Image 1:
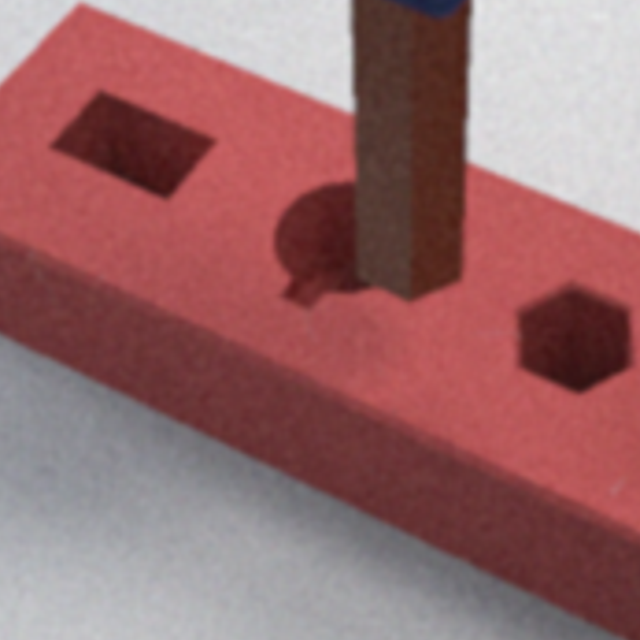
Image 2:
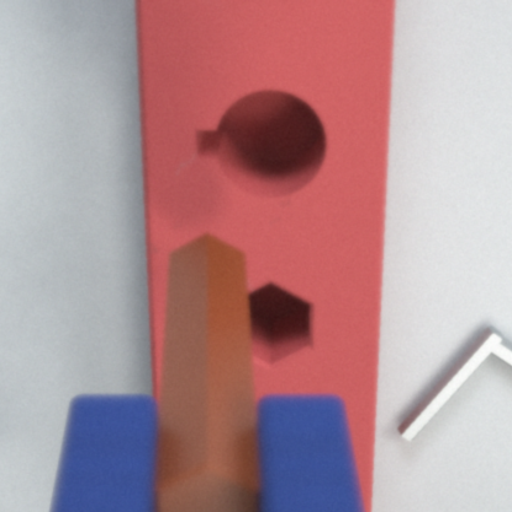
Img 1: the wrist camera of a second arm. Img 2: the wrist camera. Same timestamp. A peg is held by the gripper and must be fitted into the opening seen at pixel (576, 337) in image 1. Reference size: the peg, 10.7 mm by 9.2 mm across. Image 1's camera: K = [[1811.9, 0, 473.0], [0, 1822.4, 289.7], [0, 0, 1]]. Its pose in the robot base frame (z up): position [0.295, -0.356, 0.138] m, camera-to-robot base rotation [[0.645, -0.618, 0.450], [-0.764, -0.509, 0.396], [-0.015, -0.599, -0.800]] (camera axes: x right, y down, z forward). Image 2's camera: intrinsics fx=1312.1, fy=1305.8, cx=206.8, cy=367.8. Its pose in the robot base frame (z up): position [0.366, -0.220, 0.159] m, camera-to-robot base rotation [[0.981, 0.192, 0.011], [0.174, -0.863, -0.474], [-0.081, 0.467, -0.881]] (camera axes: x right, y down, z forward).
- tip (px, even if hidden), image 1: (411, 260)
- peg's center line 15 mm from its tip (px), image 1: (411, 139)
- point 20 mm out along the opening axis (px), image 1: (583, 201)
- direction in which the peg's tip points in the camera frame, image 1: [-0.03, 0.65, 0.76]
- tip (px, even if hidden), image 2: (207, 271)
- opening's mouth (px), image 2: (269, 325)
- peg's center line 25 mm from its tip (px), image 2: (207, 366)
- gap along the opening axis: 12 mm
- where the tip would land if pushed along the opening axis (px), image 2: (214, 234)
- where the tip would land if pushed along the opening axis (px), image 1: (416, 338)
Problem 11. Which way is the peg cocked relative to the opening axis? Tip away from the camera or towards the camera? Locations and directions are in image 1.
towards
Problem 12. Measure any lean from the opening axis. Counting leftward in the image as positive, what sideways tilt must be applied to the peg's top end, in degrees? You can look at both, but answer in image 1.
2.5°
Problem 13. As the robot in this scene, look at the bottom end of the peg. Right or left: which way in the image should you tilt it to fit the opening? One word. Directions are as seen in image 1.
right
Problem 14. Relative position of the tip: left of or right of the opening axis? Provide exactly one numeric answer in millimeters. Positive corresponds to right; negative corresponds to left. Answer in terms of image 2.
-9
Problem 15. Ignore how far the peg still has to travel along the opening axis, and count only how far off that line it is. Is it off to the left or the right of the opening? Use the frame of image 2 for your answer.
left
